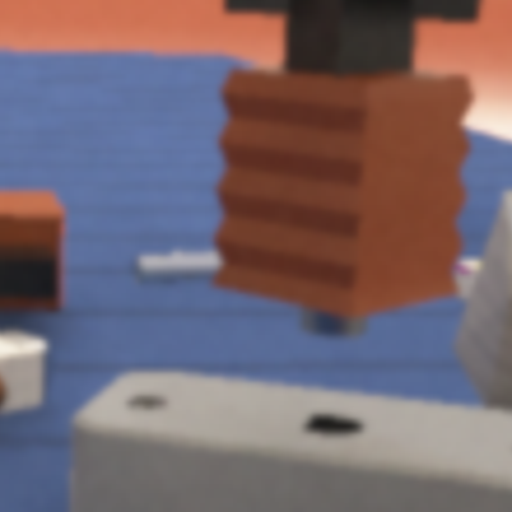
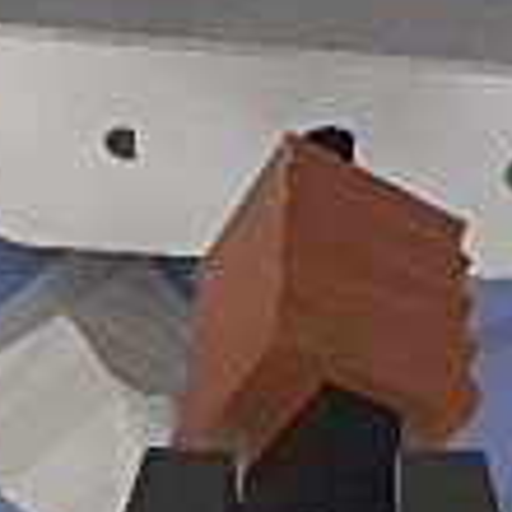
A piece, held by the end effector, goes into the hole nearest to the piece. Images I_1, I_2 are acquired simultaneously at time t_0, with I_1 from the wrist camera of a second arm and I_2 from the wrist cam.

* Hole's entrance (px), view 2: (330, 159)
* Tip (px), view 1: (332, 329)
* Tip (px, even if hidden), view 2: (328, 219)
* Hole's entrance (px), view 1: (328, 424)
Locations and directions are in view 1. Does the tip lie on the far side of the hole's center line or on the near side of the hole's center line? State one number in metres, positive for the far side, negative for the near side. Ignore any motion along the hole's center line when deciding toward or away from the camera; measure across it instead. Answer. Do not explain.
-0.001
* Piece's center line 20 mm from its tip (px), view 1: (340, 196)
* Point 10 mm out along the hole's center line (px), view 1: (332, 360)
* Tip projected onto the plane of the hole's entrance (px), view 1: (326, 427)
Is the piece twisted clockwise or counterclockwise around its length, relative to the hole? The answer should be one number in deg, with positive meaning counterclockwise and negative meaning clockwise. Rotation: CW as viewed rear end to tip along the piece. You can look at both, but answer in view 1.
-27
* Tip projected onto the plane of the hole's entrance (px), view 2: (330, 150)
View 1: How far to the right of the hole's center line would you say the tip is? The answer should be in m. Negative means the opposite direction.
0.000
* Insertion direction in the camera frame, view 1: [-0.03, 0.98, 0.18]
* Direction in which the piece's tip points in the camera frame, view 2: [0.00, -0.78, 0.63]
